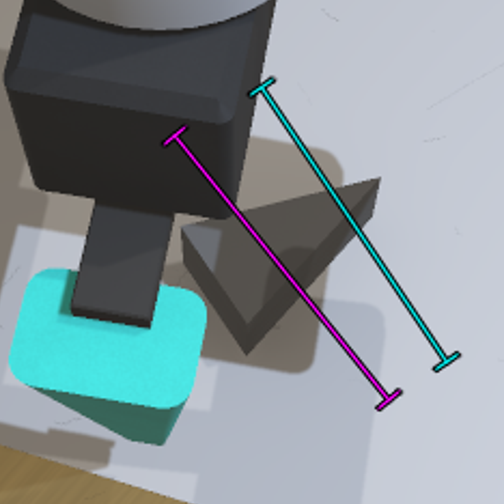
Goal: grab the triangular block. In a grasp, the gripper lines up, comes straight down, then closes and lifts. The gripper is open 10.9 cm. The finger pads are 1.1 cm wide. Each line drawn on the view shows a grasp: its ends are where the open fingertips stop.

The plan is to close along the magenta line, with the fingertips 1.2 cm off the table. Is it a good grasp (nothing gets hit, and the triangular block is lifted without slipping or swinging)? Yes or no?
Yes
